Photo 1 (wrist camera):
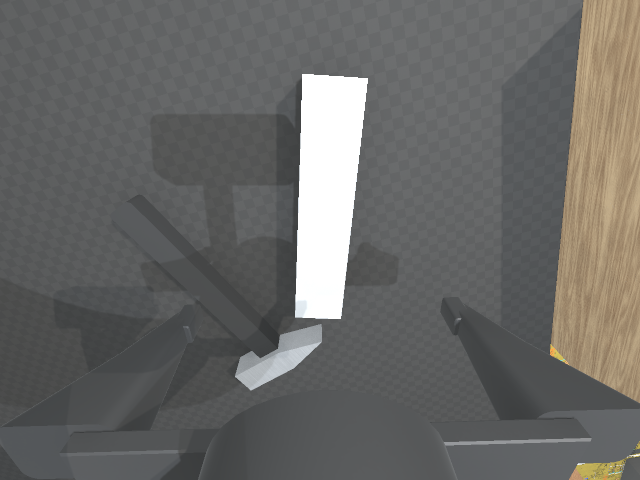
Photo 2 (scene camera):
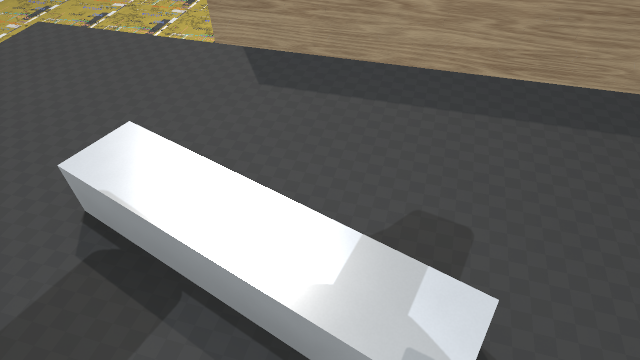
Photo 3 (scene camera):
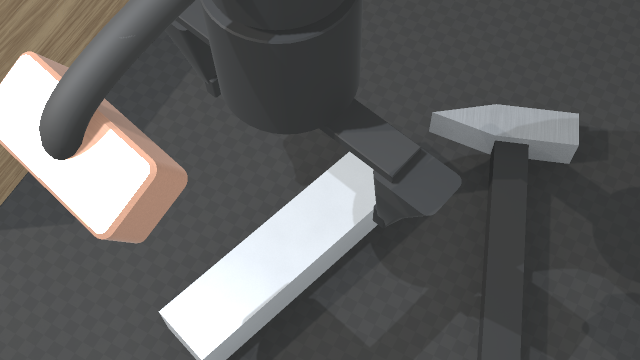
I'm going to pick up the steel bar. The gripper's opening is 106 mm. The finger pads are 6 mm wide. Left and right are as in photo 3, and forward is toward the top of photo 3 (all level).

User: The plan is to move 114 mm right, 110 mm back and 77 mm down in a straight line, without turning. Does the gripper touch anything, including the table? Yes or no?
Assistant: No
